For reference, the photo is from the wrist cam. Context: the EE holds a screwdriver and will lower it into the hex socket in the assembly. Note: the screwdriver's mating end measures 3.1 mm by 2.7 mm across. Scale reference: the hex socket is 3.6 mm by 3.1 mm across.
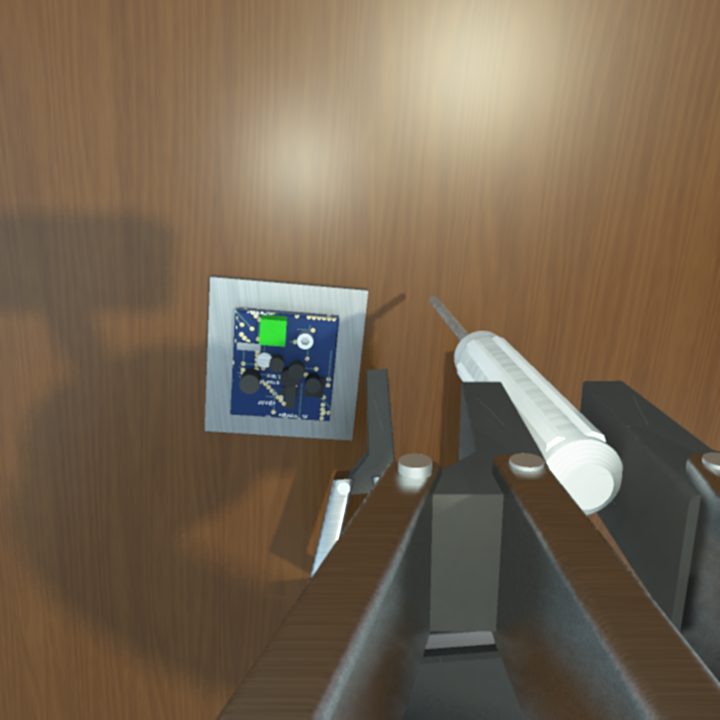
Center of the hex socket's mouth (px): (305, 341)
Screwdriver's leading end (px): (433, 299)
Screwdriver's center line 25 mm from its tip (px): (446, 315)
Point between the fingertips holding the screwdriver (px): (538, 431)
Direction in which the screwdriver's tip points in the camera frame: [-0.07, -0.30, 0.95]
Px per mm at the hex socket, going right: 2.6
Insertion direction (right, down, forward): [-0.07, -0.30, 0.95]
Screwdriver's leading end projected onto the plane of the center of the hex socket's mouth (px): (427, 292)

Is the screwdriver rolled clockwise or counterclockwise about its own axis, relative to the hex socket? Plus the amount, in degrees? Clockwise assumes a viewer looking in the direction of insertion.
Can't tell exactly from this view: probably between 16° clockwise and 15° counterclockwise. A closer look or another angle would help.

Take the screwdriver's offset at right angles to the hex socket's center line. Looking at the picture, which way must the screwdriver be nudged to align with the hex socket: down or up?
Down

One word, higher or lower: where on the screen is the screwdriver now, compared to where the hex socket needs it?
higher
